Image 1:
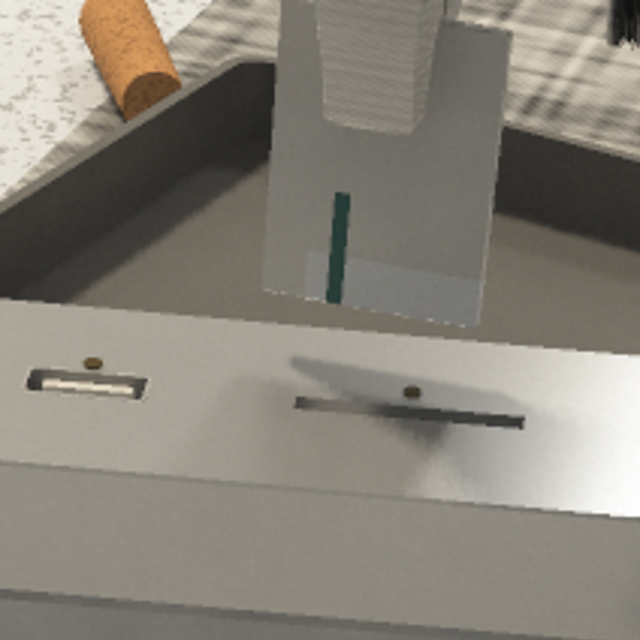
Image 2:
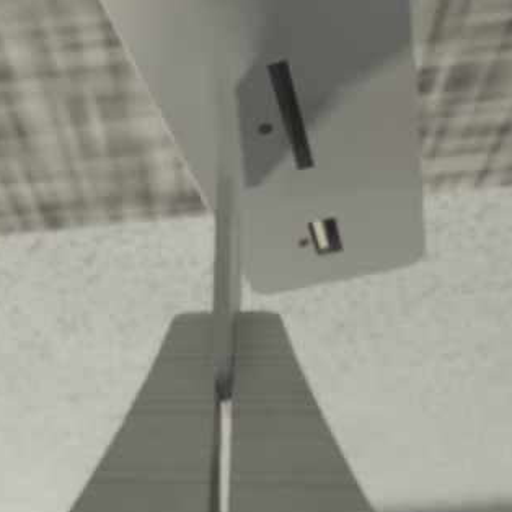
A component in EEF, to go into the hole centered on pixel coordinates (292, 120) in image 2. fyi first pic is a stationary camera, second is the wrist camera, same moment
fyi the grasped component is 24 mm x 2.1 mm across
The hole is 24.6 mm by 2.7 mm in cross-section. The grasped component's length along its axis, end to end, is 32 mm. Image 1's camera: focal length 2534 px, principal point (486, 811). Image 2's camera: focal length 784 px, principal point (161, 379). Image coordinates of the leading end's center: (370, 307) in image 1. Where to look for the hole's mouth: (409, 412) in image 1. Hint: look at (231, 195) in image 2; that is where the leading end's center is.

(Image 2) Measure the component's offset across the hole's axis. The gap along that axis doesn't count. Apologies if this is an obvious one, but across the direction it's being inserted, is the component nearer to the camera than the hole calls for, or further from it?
further
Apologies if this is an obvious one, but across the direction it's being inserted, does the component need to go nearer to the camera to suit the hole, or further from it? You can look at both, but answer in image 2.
nearer
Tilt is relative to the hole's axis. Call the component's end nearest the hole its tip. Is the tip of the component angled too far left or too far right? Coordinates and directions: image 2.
Too far right
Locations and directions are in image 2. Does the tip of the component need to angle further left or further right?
Further left
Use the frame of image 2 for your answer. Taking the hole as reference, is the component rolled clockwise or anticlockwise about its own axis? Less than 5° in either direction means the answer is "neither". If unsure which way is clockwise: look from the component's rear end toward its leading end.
Clockwise
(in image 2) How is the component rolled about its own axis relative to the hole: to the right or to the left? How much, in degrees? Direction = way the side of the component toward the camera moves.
Right, 10°
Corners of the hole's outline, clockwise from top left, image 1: (296, 396), (524, 416), (524, 429), (294, 408)
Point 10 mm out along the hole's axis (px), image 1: (415, 329)
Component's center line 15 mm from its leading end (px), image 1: (382, 173)
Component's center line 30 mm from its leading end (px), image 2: (226, 377)
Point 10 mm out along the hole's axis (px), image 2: (301, 177)
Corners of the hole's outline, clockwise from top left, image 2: (266, 65), (286, 59), (314, 166), (298, 170)
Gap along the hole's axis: 0.63 cm
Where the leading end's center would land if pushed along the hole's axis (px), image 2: (227, 161)
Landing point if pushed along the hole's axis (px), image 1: (367, 358)
